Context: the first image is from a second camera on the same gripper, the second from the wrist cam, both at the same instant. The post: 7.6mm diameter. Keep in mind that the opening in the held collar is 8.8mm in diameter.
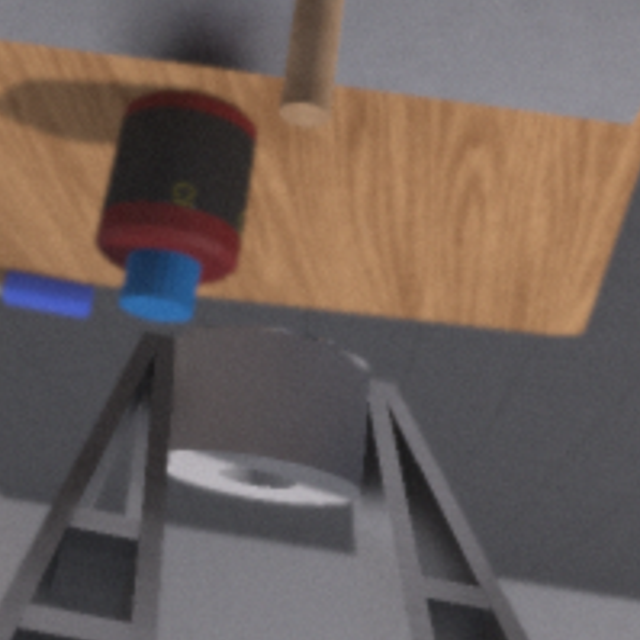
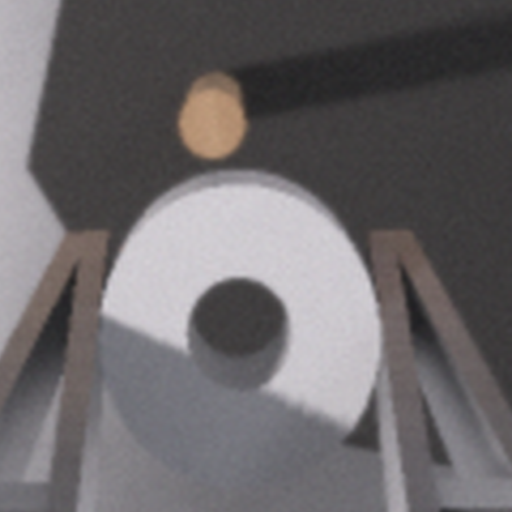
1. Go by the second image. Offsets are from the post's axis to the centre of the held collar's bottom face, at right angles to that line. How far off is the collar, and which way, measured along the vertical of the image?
13.1 mm toward the bottom
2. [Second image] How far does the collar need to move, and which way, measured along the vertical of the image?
13.1 mm toward the top
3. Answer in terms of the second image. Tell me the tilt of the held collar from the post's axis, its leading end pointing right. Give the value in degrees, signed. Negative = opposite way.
0
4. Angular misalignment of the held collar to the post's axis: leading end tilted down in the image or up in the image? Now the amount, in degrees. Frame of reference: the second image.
0°
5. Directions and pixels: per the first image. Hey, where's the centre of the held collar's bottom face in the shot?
(272, 357)
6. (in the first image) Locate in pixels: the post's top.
(304, 115)
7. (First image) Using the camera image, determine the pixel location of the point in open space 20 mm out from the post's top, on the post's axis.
(287, 246)
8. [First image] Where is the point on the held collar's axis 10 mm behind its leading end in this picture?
(260, 447)
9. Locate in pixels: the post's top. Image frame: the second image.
(212, 123)
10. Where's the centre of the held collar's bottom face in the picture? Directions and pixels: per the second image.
(238, 304)
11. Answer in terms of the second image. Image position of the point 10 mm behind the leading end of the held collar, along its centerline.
(239, 326)
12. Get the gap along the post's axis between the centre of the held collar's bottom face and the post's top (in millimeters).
38.6
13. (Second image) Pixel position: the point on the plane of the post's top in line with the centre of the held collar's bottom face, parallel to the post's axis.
(236, 243)
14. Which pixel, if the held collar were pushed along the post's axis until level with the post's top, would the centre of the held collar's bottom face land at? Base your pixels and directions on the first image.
(309, 71)
